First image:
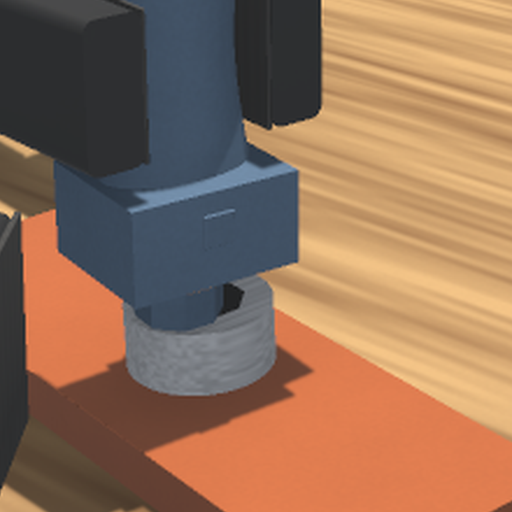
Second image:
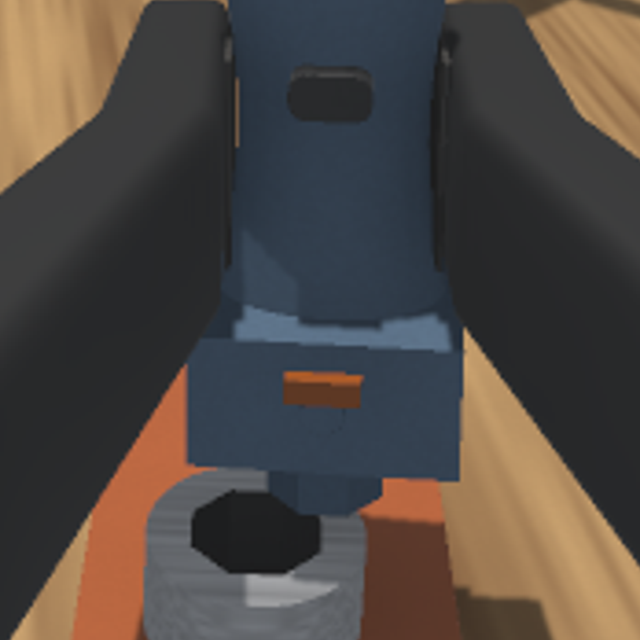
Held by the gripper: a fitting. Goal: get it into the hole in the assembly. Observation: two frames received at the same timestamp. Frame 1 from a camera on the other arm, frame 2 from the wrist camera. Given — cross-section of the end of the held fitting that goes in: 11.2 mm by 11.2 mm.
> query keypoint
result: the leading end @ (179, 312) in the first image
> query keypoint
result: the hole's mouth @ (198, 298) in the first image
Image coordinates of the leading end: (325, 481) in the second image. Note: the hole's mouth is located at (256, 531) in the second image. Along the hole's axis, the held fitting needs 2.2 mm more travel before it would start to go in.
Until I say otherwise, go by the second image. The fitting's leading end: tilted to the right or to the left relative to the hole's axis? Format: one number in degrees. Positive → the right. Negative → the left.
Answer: 2
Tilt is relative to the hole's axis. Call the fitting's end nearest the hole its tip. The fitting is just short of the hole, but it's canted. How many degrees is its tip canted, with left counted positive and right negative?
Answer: -2°
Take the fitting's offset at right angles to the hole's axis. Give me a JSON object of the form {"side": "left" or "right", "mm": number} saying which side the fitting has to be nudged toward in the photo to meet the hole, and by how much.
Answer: {"side": "left", "mm": 6.4}
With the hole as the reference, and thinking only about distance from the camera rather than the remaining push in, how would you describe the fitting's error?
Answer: Further from the camera than the target
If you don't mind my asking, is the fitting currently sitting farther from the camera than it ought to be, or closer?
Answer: farther
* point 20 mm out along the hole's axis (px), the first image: (190, 167)
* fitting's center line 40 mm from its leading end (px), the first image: (171, 31)
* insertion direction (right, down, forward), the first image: [0.03, 0.94, 0.33]
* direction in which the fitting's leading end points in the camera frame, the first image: [0.00, 0.95, 0.30]
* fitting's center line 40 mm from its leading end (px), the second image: (333, 102)
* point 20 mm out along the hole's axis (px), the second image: (266, 344)
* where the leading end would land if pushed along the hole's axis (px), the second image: (324, 500)
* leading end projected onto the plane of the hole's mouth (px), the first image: (180, 327)
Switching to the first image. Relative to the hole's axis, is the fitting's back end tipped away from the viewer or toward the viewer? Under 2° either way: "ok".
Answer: ok
